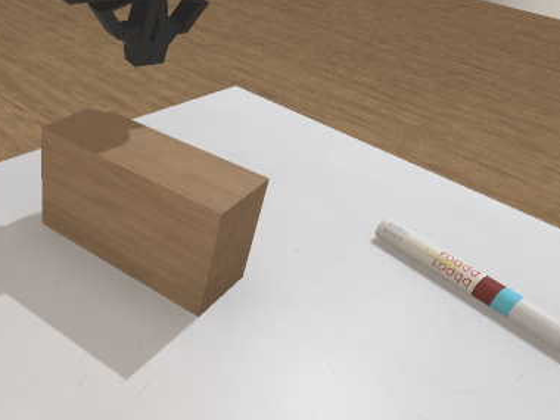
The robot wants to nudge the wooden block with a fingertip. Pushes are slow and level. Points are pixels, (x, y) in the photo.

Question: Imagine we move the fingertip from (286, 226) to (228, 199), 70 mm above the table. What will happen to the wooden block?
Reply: It slides along with almost no turn.
